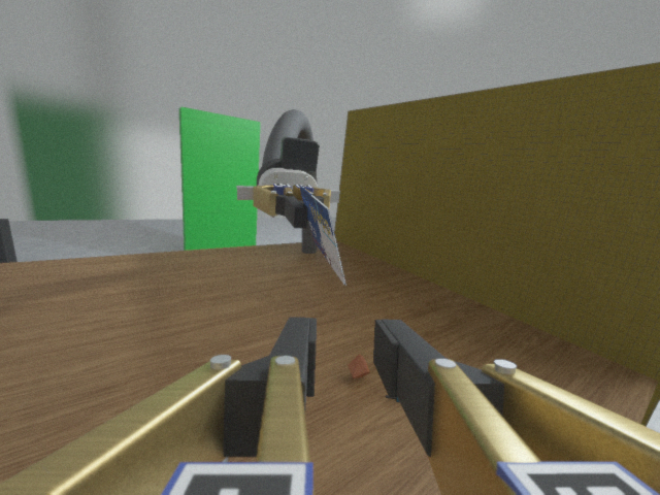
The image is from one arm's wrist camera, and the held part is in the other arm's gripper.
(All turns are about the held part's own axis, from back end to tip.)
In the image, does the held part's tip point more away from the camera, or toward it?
toward
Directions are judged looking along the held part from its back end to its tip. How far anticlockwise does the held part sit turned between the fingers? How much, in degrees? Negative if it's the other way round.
-18.3
